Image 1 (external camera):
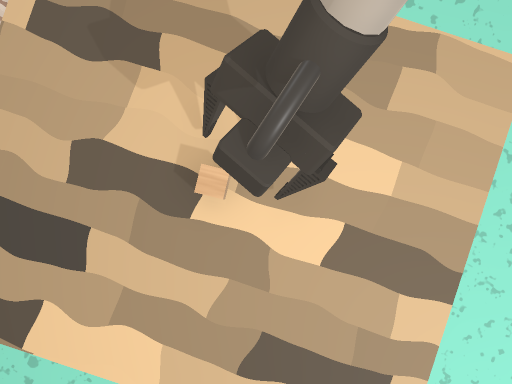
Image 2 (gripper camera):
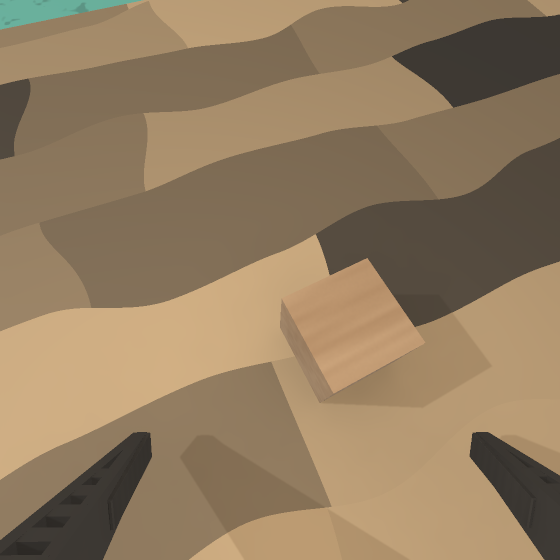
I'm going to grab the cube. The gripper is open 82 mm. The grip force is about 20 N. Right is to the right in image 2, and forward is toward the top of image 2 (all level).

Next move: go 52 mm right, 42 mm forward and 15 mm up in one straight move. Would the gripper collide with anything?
Yes
